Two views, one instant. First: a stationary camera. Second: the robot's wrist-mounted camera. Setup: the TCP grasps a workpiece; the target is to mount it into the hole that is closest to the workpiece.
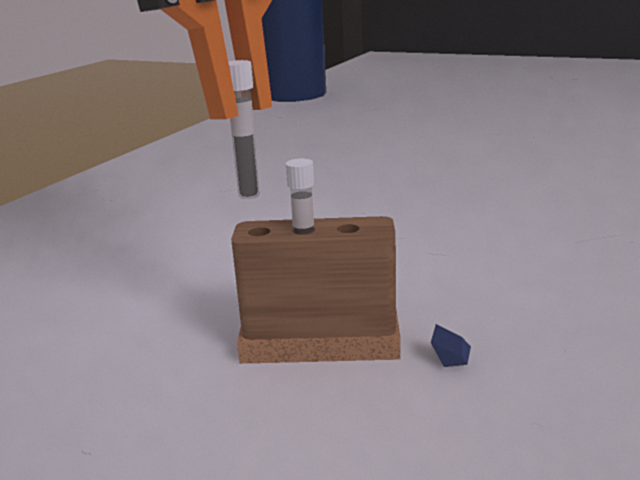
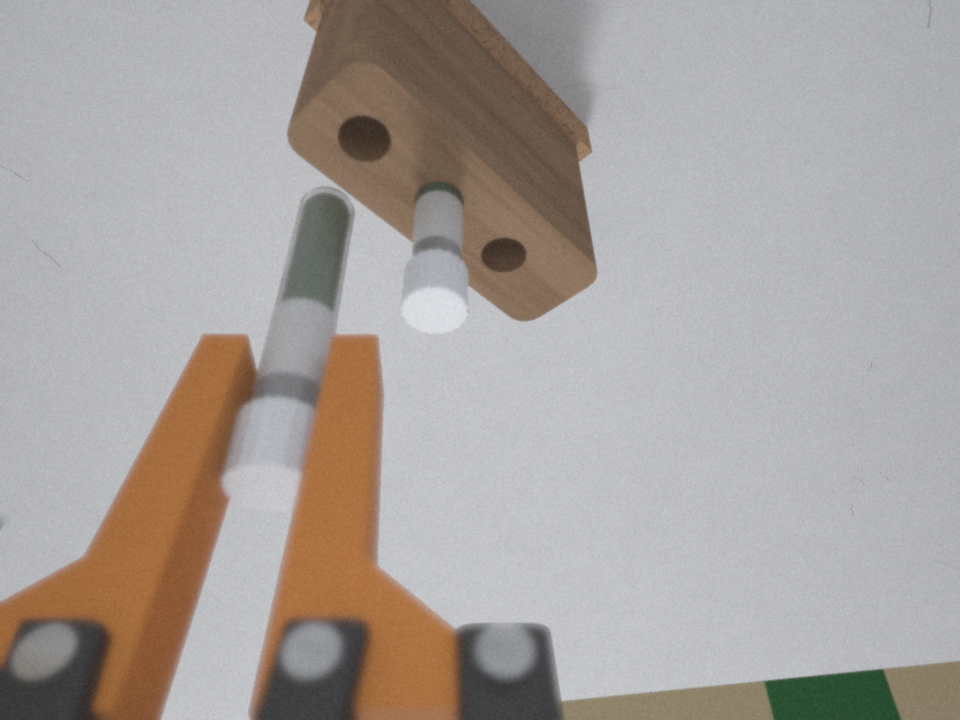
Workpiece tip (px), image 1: (249, 195)
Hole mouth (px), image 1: (259, 231)
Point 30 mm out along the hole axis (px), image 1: (252, 161)
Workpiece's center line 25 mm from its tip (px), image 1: (243, 133)
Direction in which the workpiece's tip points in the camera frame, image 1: [0.05, 0.91, 0.41]
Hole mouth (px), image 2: (364, 139)
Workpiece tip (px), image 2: (328, 206)
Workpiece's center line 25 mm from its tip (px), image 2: (304, 320)
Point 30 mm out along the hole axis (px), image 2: (345, 253)
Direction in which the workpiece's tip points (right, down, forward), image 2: [-0.01, -0.76, 0.65]
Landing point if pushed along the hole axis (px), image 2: (340, 145)
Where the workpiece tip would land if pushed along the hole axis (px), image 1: (253, 235)
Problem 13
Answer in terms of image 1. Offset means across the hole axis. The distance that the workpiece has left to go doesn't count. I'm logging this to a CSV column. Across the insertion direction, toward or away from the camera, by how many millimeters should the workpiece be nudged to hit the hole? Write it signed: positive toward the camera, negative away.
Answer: -3.6
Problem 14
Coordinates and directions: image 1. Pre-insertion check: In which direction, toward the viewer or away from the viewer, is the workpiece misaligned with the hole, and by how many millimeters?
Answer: Toward the viewer, 3.6 mm
